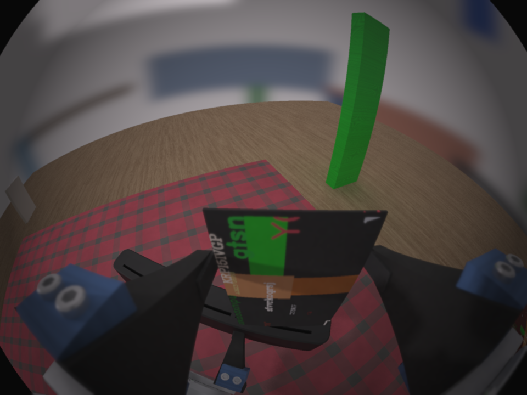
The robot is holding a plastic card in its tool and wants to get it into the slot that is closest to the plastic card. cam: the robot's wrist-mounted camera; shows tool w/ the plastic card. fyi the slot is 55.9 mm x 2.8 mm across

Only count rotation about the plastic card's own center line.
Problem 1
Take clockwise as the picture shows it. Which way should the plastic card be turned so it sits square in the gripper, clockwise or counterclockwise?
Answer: Counterclockwise
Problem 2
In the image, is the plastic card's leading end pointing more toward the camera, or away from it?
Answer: Away
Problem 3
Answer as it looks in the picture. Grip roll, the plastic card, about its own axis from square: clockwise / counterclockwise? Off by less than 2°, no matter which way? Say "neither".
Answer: Clockwise
